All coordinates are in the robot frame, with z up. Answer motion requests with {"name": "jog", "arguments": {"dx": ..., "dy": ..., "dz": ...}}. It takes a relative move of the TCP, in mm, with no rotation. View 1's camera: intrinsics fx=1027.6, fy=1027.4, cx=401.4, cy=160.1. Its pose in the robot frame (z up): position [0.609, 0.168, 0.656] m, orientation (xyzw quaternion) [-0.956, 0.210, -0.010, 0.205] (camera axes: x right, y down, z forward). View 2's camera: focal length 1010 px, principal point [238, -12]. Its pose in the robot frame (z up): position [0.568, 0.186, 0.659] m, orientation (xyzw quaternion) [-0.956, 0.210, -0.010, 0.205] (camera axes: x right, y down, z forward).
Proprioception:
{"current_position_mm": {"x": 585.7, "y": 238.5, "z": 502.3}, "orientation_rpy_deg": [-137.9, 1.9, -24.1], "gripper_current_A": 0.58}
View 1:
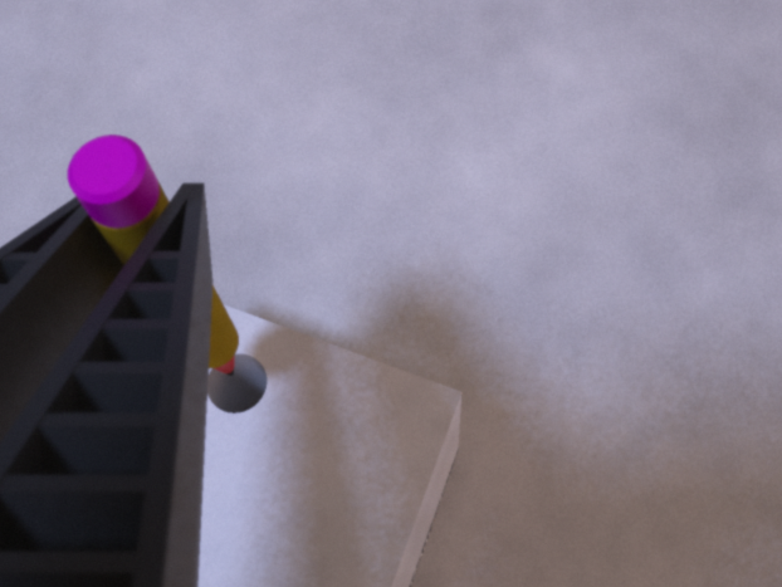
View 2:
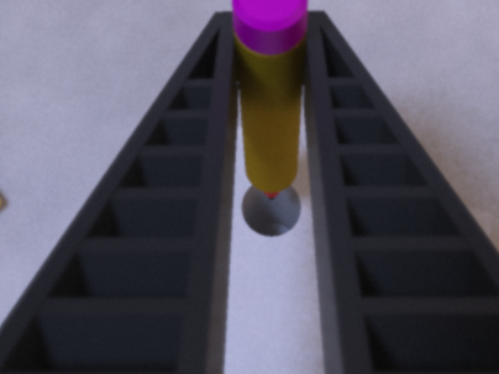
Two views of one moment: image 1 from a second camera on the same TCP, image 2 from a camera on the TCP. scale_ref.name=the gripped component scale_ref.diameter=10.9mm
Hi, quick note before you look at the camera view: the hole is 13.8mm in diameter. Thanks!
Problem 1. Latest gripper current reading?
0.58 A
